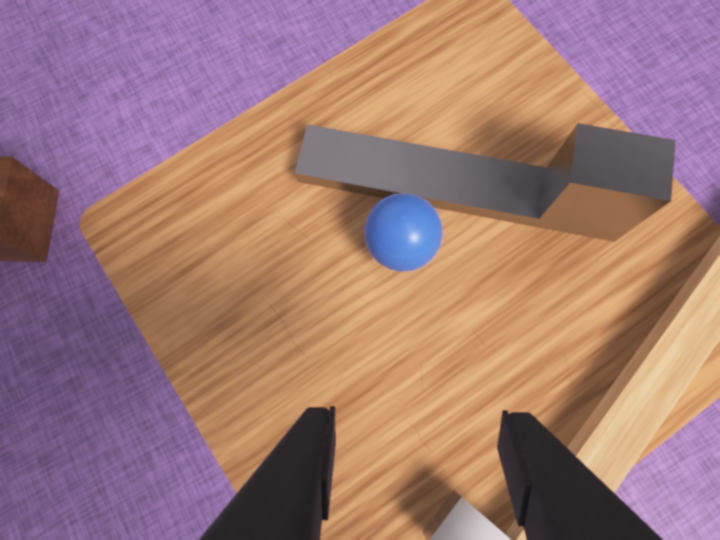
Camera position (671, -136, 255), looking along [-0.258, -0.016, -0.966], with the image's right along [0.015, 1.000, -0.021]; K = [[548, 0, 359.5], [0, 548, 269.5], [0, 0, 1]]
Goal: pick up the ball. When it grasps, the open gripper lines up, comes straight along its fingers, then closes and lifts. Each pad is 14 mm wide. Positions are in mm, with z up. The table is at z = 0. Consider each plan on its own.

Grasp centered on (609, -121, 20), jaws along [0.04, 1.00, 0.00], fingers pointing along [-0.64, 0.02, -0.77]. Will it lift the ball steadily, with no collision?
No.

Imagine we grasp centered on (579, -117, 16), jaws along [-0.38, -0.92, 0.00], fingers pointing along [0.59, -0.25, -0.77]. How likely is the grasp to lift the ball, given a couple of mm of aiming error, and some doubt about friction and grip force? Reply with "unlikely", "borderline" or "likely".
borderline

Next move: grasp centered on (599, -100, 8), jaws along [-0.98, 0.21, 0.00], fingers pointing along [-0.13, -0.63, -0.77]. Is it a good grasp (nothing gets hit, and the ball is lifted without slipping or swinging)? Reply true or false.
false

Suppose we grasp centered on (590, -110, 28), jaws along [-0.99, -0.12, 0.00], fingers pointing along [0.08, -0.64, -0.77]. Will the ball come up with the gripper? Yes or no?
No

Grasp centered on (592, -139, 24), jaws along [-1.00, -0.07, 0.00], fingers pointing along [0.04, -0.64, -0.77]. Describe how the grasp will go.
It slips out of the fingers as they lift.

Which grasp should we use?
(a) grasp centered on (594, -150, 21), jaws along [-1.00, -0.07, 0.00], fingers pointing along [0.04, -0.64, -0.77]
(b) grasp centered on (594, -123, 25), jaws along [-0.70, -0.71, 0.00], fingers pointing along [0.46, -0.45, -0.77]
(b)
